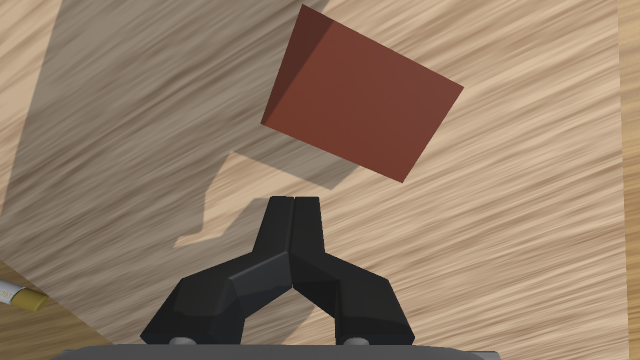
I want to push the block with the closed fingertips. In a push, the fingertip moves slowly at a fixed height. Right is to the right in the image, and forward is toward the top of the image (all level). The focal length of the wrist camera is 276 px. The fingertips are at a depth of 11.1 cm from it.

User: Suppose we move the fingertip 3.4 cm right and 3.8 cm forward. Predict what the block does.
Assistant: It slides, and turns counterclockwise by about 40° (seen from above).

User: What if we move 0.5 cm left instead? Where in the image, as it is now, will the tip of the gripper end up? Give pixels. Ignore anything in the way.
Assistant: [284, 216]
